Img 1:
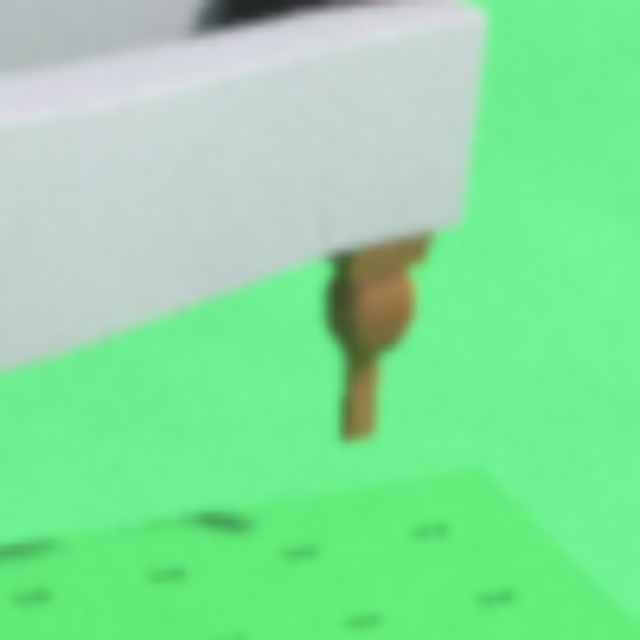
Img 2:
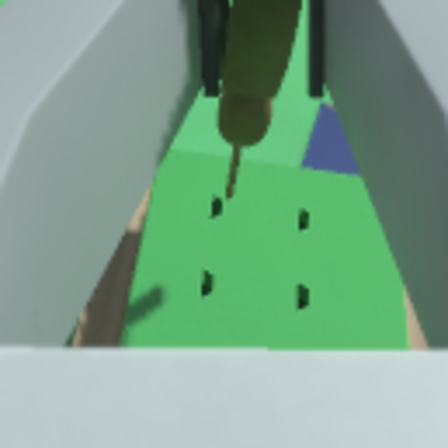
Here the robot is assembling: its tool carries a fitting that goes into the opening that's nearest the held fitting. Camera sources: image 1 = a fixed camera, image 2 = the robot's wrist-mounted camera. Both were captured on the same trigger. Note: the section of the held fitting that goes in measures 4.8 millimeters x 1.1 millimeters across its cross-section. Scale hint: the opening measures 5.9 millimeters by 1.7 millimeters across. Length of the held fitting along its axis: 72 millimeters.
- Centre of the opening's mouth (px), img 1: [299, 553]
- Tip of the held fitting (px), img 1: [359, 437]
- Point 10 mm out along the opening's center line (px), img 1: [316, 480]
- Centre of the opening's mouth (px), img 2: [207, 283]
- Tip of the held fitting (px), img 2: [230, 188]
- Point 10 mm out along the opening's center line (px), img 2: [216, 234]
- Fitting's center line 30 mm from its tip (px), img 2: [257, 41]
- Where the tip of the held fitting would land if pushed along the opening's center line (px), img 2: [215, 266]
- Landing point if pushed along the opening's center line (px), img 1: [332, 552]
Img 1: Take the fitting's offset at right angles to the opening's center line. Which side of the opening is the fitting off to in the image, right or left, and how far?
Right, 4 mm
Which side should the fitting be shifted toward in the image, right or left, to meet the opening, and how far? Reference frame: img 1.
Left, 4 mm
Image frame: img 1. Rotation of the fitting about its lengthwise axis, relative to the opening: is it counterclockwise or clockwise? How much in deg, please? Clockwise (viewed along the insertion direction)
Unclear from this view: somewhere between 5.0 degrees clockwise and 26.0 degrees counterclockwise. A closer look or another angle would help.
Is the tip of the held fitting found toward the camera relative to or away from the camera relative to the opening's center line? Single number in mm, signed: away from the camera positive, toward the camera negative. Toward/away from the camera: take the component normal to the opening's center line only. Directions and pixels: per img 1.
+1
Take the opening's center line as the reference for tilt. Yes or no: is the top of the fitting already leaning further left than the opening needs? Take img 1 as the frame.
yes
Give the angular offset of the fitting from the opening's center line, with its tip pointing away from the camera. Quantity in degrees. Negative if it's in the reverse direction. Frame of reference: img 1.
+4.9
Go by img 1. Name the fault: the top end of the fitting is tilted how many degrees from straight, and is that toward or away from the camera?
4.9 degrees toward the camera
